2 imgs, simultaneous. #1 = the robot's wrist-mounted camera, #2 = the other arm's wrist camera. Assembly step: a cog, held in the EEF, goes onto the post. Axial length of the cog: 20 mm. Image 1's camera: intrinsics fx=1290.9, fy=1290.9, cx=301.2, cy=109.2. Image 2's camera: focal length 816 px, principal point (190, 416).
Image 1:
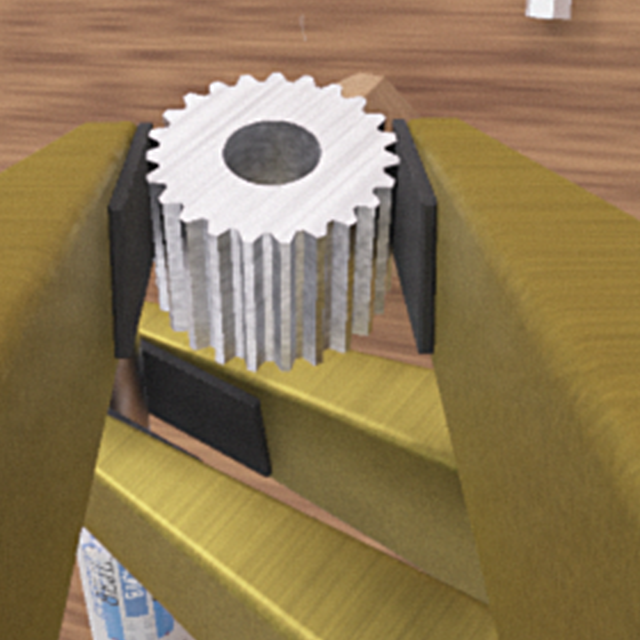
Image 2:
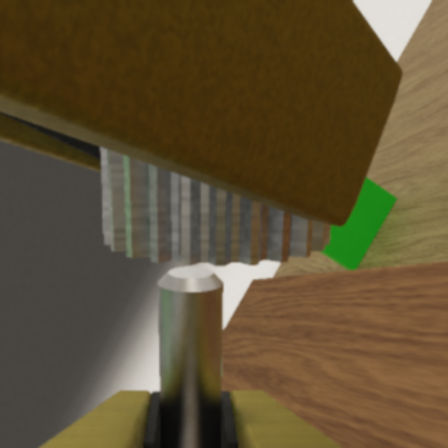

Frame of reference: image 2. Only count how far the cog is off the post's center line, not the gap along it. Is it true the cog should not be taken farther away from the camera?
No
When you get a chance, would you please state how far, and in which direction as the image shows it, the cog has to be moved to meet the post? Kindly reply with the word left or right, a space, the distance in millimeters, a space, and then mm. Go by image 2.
left 3 mm
